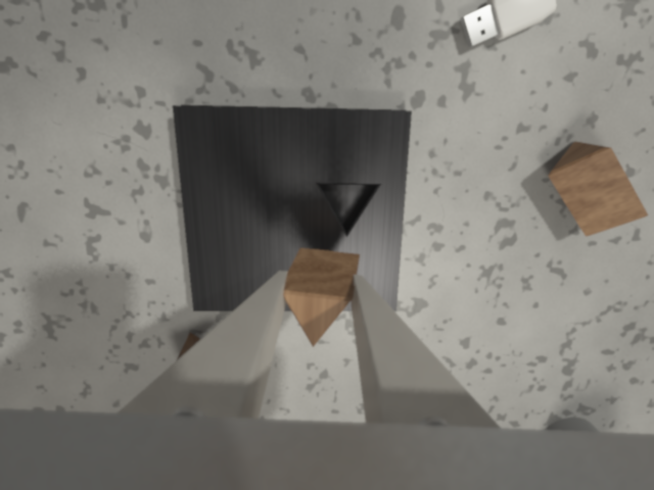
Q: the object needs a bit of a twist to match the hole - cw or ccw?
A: ccw

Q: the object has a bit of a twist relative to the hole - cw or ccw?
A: cw

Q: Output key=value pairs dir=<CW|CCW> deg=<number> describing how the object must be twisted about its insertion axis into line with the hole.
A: dir=CCW deg=2

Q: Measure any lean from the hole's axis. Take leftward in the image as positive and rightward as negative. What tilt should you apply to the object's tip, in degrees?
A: 9°

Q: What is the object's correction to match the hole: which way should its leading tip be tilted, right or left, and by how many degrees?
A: Left, 9 degrees

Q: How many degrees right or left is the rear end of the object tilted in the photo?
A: 9° left.

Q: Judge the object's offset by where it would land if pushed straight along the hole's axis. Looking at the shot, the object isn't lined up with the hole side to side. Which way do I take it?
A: Right

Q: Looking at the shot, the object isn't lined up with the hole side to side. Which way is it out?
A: Left

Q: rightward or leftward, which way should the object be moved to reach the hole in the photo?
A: rightward

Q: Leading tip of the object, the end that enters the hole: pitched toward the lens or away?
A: Toward the lens

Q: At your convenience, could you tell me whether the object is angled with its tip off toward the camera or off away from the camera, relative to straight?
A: Toward

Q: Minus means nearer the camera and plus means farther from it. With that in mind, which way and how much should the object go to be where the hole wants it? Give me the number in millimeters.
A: -22.9 mm

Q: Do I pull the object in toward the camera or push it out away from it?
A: Pull it in toward the camera, 22.9 mm.
